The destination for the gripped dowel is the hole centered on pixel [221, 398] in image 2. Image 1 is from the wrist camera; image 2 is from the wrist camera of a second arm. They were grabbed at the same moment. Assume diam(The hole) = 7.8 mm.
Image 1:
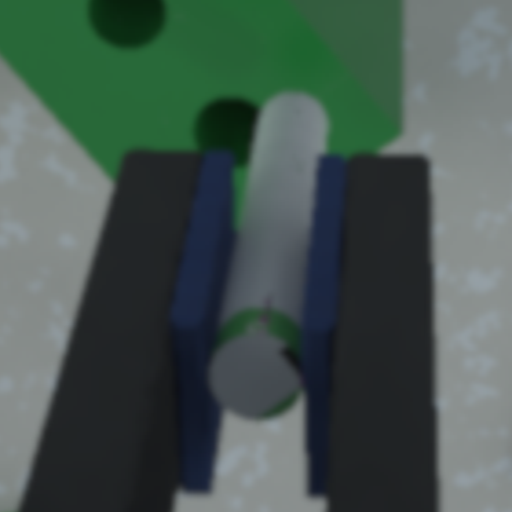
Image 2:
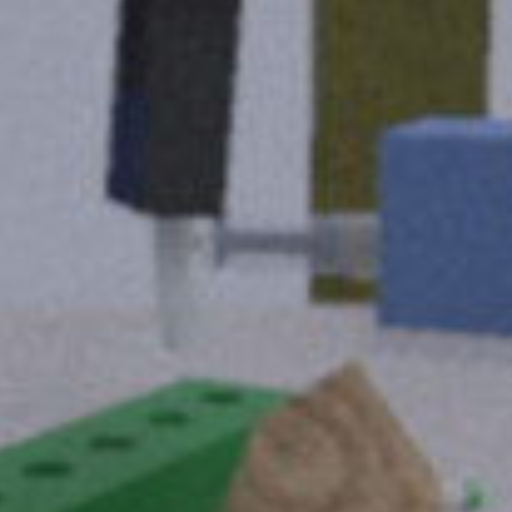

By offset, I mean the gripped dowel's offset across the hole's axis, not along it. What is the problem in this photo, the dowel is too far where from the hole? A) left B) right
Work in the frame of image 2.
A

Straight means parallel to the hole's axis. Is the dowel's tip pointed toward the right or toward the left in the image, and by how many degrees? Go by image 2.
Toward the right, 5°

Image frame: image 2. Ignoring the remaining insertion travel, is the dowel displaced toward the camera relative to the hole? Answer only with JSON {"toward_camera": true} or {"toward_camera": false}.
{"toward_camera": false}

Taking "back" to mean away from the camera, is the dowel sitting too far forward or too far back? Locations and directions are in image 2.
too far back

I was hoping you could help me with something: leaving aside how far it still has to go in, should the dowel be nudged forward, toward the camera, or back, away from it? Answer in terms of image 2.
forward
